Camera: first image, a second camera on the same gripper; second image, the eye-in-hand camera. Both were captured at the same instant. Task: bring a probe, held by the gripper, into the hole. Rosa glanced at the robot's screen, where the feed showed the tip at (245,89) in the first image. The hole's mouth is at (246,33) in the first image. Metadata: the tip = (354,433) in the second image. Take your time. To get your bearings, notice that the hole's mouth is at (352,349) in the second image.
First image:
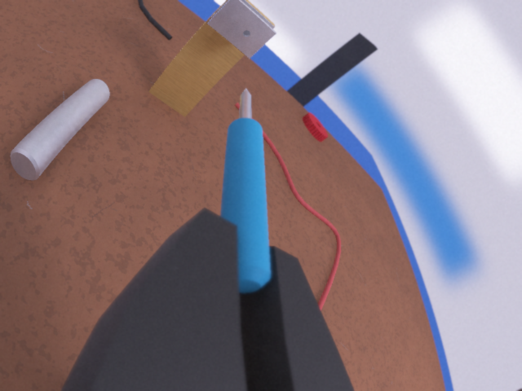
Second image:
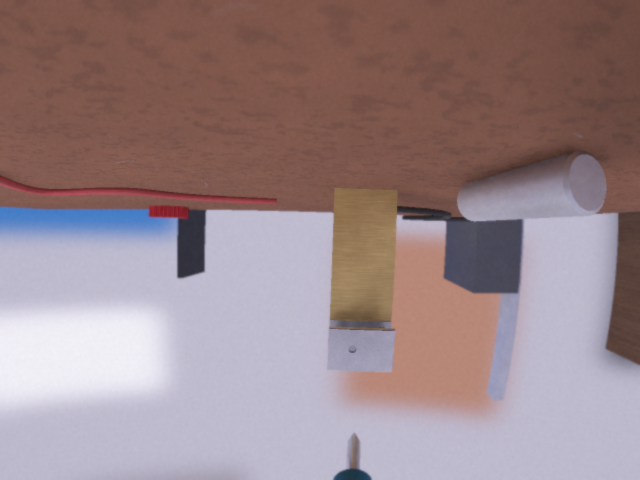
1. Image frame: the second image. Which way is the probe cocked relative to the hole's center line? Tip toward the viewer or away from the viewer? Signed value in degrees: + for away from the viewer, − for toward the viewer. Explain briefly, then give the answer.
If it were straight, the probe would be seen about 33° from end-on
It's seen about 31° from end-on
Its tail end leans 33 - 31 = 2° toward the viewer, so its tip points away from the viewer
Final answer: 2

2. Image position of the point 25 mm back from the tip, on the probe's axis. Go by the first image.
(245,126)

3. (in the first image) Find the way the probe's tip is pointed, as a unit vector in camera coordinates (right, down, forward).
[-0.03, -0.76, 0.65]

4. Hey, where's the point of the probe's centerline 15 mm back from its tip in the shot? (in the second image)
(353,457)

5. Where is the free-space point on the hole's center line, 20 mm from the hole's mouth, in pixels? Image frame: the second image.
(352,362)

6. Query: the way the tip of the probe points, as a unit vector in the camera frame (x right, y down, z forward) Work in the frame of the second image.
[0.10, 0.01, 0.99]

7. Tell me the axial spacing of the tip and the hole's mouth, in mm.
86.8

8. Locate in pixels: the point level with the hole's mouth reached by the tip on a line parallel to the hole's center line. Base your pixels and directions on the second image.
(351,350)

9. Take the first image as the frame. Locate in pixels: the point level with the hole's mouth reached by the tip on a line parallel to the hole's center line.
(247,33)
